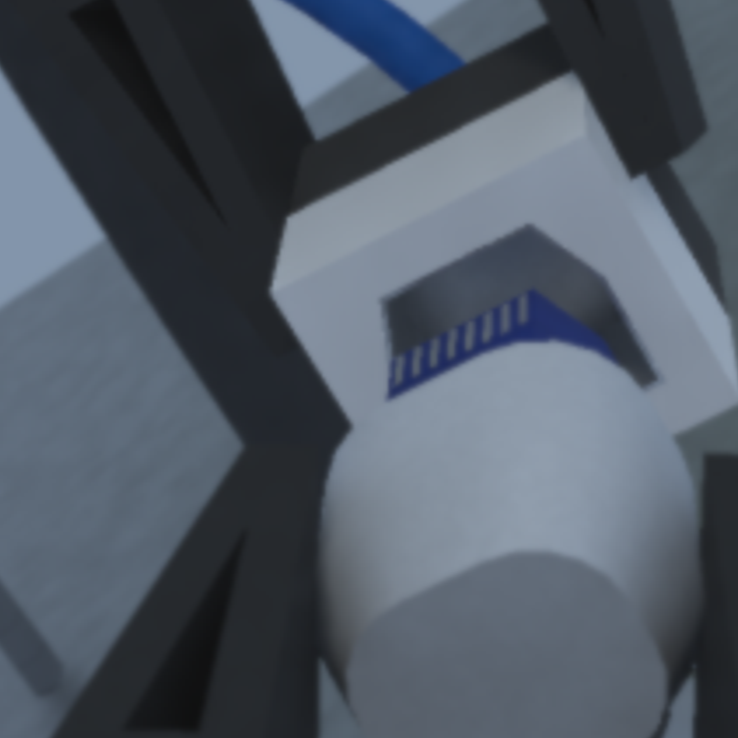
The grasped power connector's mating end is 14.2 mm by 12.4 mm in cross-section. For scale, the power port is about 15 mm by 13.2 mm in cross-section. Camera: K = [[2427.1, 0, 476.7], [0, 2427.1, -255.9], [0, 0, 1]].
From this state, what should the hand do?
It's lined up and straight, so guide it straight in.
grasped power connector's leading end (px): [511, 403]
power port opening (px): [507, 347]
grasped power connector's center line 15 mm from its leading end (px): [509, 539]
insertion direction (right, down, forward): [0.02, -0.24, 0.97]
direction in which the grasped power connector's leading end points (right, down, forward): [0.02, -0.24, 0.97]
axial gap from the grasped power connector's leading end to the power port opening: 6.7 mm
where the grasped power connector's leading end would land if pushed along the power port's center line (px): [512, 350]
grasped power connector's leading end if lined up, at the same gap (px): [506, 400]
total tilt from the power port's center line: 0 deg
